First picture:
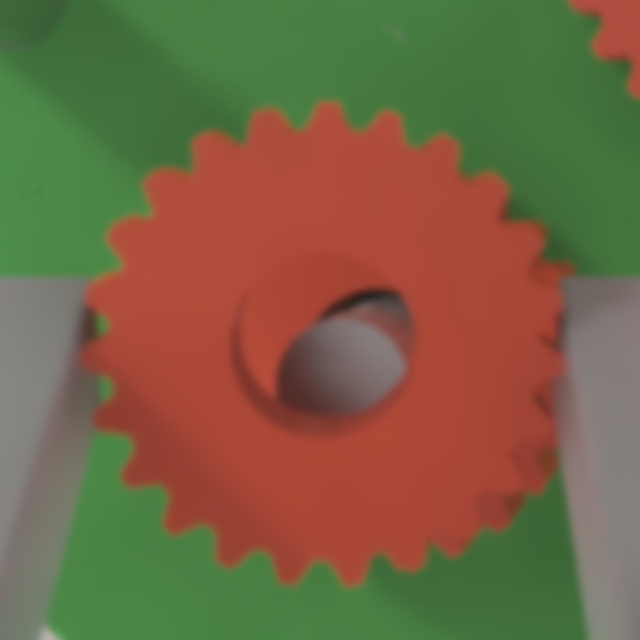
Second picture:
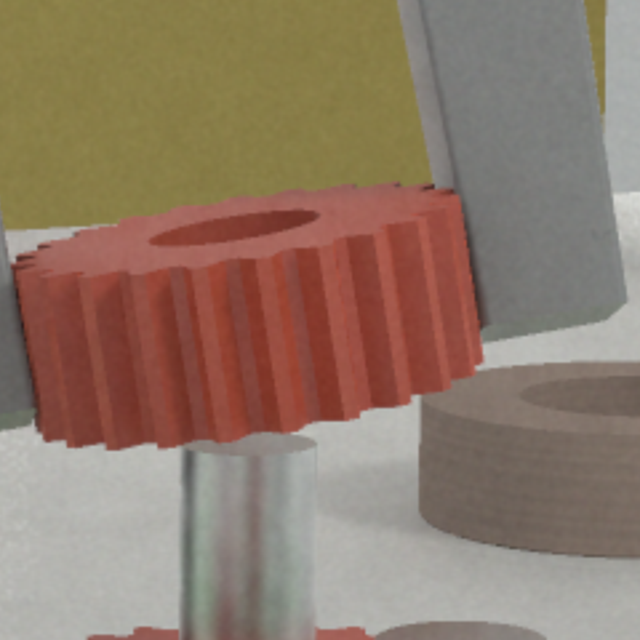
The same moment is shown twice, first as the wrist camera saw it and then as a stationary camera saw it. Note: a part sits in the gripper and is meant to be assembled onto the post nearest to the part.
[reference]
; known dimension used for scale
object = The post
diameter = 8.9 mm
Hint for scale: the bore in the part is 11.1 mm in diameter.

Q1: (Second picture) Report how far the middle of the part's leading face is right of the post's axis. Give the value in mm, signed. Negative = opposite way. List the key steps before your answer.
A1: Leading end at x=260, y=394, post at x=248, y=443
Gap along the axis ≈ 3.9 mm
Pushed straight on, it lands at x=260, y=454
Its miss has a component of 12.2 px right
Scale that way ≈ 15.58 px/mm
Offset = 12.2 / 15.58 = 0.8 mm
Final answer: 0.8
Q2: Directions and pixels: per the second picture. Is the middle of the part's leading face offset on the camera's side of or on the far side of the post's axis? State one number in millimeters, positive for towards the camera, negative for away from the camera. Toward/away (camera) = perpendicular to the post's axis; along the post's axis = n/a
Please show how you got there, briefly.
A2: Leading end at x=260, y=394, post at x=248, y=443
Gap along the axis ≈ 3.9 mm
Pushed straight on, it lands at x=260, y=454
Its miss has a component of 11.2 px towards the camera
Scale that way ≈ 2.82 px/mm
Offset = 11.2 / 2.82 = 4.0 mm
Final answer: 4.0
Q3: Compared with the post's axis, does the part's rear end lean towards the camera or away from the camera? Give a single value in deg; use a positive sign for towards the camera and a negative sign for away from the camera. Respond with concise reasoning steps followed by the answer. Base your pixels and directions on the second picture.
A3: If it were straight, the part would be seen about 80° from end-on
It's seen about 80° from end-on
Its rear end leans 80 - 80 = 0°
Final answer: 0
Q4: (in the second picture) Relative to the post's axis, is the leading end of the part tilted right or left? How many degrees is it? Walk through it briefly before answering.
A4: Leading end at x=260, y=394
10 mm back along its center line: x=236, y=240
If it were straight, that would be at x=261, y=238
The difference has a component of 25.0 px left
At about 15.78 px/mm, that's 25.0 / 15.78 = 1.6 mm
Its rear end leans asin(1.6 / 10) = 9° that way, so its leading end points right
Final answer: Right, 9°
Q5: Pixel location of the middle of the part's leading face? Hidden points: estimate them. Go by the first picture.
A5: x=327, y=329
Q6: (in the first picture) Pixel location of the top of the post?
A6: x=341, y=387
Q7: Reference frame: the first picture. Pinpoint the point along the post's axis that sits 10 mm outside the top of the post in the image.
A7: x=313, y=404
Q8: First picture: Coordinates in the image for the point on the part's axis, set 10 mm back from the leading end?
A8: x=323, y=344
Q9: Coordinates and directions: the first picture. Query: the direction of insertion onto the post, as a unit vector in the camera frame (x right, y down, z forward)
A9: [0.16, -0.02, 0.99]
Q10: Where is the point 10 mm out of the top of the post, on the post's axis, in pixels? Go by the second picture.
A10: x=249, y=290
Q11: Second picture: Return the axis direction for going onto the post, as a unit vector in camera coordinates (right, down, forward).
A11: [-0.01, 0.99, 0.10]
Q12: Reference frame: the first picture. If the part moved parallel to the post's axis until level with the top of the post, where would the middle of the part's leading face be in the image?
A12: x=338, y=325
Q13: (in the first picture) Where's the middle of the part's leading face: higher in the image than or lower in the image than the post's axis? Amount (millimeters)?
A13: Higher, 4.1 mm
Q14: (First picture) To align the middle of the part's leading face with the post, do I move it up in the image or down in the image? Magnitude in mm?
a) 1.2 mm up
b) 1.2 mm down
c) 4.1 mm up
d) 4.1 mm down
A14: d
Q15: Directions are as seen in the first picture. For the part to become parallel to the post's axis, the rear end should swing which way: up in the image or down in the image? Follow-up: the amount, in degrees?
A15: 0°
